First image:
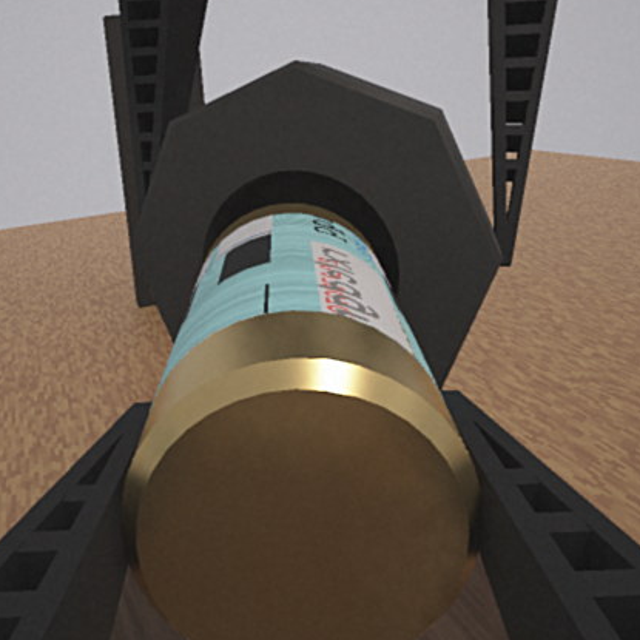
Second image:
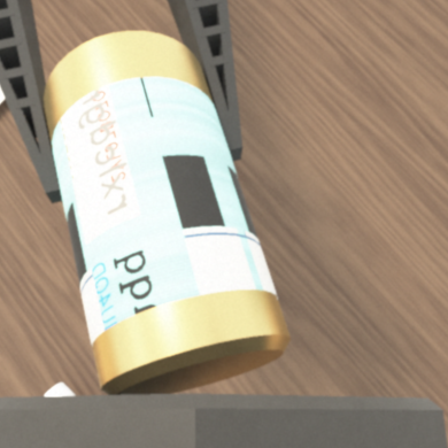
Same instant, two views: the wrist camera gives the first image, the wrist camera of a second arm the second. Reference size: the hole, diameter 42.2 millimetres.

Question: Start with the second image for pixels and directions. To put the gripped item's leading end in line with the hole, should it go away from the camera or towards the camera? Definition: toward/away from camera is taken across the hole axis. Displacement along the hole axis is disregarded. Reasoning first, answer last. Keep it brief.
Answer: The second image: leading end at (200, 376), hole at (199, 404)
The first image: leading end at (290, 288), hole at (296, 270)
Let g be the gap along the axis, d the offset away from the second image's camera, and s the offset to the right in the second image
s ≈ 0.1 mm
In the second image it looks 5.0 mm out along the axis: 1.0 g - 0.02 d = 5.0
In the first image it looks 3.6 mm out along the axis: 0.37 g + 0.73 d + 0.58 s = 3.6
Solving: g = 5.0 mm, d = 2.3 mm
Answer: towards
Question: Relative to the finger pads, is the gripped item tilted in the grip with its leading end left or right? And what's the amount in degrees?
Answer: 0 degrees
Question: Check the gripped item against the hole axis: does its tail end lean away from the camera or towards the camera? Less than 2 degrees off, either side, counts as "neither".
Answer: away
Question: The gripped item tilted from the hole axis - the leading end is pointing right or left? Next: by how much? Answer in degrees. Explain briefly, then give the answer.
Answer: Leading end at (200, 376)
50 mm back along its center line: (141, 154)
If it were straight, that would be at (199, 140)
The difference has a component of 59.1 px left
At about 4.63 px/mm, that's 59.1 / 4.63 = 12.8 mm
Its tail end leans asin(12.8 / 50) = 15° that way, so its leading end points right
Answer: right, 15 degrees
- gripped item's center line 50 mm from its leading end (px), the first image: (297, 437)
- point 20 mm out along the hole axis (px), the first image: (270, 302)
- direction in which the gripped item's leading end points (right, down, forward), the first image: [0.00, -0.20, 0.98]
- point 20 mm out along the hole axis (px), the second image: (199, 296)
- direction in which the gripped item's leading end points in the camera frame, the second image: [0.25, 0.92, -0.29]
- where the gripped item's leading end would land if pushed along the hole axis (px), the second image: (200, 404)
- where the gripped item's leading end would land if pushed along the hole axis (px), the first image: (296, 281)
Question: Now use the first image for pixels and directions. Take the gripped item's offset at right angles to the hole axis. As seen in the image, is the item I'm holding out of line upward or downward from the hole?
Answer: downward
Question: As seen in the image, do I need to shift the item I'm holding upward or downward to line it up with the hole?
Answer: upward
